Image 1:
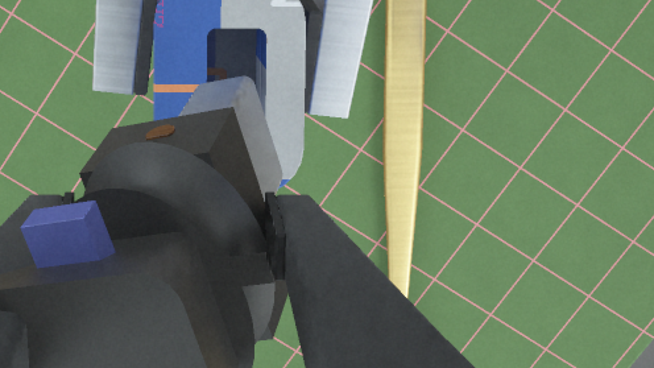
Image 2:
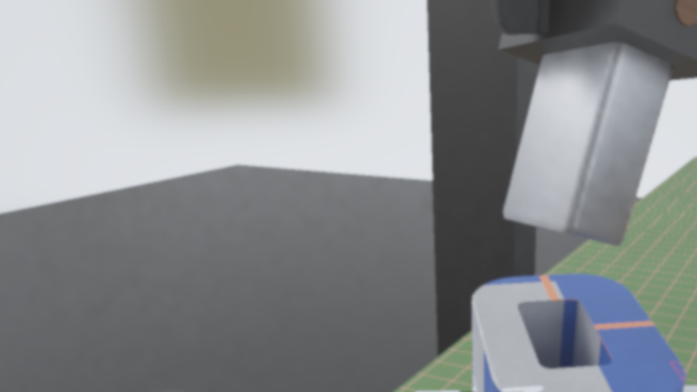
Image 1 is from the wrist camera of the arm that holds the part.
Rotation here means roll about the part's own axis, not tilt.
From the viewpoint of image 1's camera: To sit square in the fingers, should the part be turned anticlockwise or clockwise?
clockwise
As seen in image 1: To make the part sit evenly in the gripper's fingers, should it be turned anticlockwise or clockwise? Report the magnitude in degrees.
clockwise, 19.0 deg
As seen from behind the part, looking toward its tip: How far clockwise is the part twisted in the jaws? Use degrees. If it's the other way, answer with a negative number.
-19.0
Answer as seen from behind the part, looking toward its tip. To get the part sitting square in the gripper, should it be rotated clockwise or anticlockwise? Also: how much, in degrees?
clockwise, 19.0 deg
